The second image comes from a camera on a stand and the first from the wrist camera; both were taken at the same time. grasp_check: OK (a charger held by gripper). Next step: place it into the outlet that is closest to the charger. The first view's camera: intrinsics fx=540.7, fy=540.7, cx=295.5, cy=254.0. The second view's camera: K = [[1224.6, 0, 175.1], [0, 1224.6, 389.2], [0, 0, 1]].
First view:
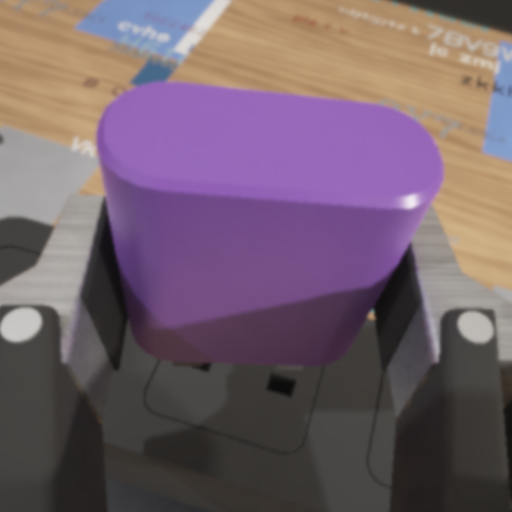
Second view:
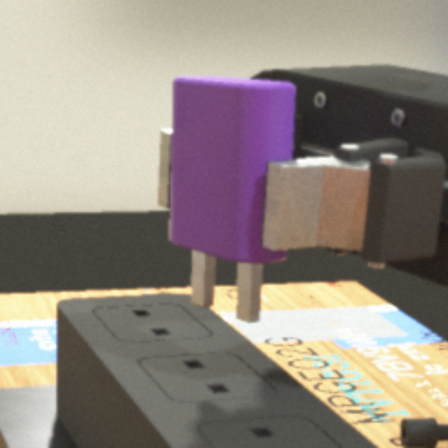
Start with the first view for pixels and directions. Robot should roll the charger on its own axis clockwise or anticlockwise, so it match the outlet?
clockwise
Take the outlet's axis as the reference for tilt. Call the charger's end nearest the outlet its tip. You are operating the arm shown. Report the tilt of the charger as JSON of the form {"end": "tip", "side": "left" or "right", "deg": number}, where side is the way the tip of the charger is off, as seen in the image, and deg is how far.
{"end": "tip", "side": "left", "deg": 2.7}
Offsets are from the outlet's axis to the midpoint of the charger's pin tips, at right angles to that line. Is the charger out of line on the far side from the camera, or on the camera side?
On the camera side, 5.5 mm.
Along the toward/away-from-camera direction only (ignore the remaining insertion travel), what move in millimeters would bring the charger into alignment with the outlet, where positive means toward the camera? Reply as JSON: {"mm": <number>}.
{"mm": -5.5}
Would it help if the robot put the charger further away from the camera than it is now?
Yes
